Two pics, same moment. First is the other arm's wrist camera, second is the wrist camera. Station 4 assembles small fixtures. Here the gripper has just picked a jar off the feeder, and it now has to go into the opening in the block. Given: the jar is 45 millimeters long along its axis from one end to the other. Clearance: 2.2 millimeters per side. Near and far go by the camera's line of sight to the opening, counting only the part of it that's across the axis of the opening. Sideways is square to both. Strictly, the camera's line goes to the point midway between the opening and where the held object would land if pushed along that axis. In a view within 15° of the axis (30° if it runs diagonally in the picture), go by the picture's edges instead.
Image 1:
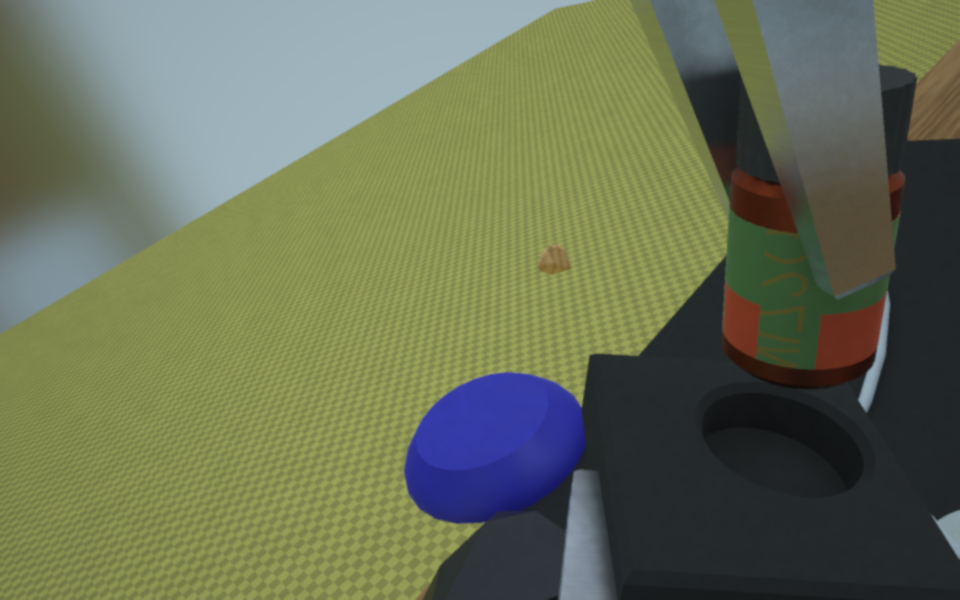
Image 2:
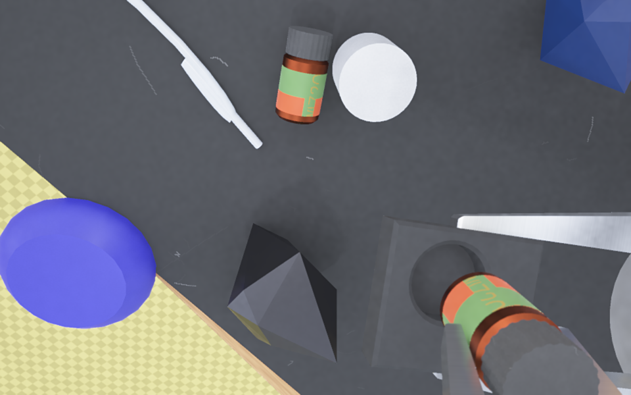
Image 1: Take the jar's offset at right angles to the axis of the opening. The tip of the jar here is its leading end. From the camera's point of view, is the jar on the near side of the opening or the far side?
The near side.

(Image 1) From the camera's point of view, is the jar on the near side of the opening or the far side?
The near side.

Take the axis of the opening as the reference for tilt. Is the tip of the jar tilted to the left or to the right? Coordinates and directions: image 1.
The tip is tilted to the right.

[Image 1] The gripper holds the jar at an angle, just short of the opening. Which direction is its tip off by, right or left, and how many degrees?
Right, 9 degrees
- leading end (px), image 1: (794, 356)
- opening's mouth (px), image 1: (782, 434)
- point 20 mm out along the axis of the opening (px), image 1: (813, 341)
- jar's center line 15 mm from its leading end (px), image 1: (803, 275)
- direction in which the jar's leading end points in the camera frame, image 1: [0.10, 0.89, 0.45]
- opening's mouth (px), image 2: (451, 284)
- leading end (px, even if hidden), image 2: (474, 305)
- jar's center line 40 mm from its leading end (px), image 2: (538, 376)
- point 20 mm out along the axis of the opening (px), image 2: (478, 299)
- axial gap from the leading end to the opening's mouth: 17.2 mm
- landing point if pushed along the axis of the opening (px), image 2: (451, 291)
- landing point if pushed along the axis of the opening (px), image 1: (769, 435)
